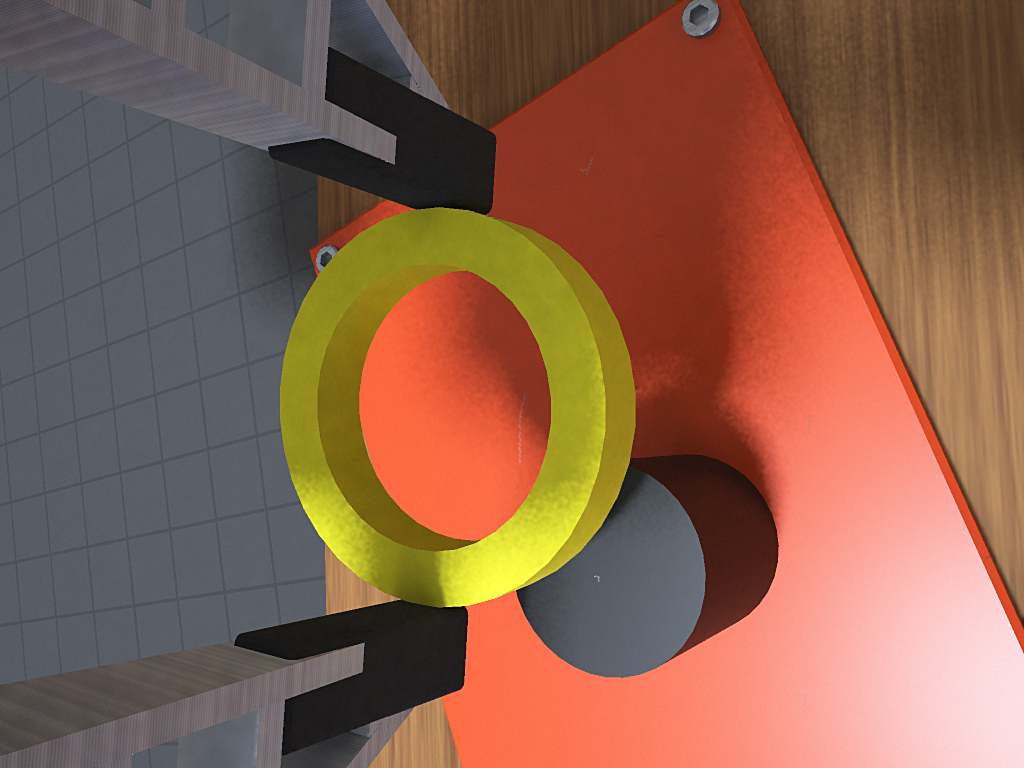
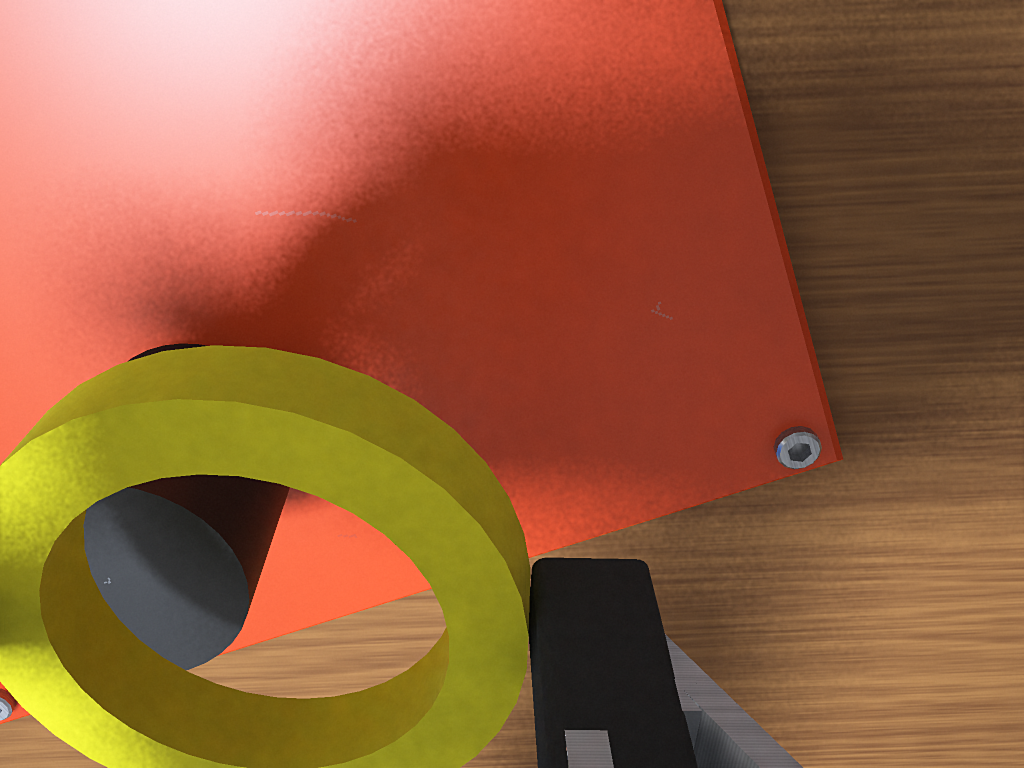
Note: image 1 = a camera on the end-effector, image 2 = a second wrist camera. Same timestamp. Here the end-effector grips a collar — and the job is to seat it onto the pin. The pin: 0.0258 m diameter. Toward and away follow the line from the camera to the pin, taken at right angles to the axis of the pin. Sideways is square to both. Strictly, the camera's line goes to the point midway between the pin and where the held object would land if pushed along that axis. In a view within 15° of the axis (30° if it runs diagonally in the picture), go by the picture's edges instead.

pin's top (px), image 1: [602, 568]
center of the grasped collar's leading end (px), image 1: [463, 405]
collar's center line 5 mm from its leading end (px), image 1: [438, 406]
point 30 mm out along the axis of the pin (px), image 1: [458, 610]
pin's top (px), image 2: [121, 586]
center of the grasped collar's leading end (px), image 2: [272, 571]
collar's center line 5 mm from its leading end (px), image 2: [256, 613]
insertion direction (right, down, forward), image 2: [-0.01, -0.50, 0.87]
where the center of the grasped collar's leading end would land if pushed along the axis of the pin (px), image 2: [298, 488]
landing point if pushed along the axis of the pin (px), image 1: [516, 407]
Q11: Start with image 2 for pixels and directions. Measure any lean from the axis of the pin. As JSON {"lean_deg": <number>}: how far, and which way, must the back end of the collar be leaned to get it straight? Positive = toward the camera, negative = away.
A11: {"lean_deg": 2}
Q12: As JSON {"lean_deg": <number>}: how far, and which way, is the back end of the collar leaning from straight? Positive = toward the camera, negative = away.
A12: {"lean_deg": -2}
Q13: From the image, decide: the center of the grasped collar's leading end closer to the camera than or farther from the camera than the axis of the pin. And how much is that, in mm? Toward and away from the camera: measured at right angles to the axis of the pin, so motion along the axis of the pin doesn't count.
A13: closer, 19.7 mm
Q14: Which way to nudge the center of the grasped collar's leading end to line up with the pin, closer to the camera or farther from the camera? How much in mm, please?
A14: farther, 19.7 mm
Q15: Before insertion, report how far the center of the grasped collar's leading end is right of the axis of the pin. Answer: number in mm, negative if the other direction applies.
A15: 11.9
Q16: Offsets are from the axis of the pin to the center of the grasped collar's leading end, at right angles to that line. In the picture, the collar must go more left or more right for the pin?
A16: More left
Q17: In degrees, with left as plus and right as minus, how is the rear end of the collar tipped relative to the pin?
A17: +2°
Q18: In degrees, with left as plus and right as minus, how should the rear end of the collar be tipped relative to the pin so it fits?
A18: -2°
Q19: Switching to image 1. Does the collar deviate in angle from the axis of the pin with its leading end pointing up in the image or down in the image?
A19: up
